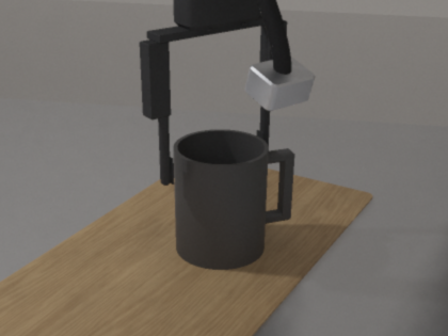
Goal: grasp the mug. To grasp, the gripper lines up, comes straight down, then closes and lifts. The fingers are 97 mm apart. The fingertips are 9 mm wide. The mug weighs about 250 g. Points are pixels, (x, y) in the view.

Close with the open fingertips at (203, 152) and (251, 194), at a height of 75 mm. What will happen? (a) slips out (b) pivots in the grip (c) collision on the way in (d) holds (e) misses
d
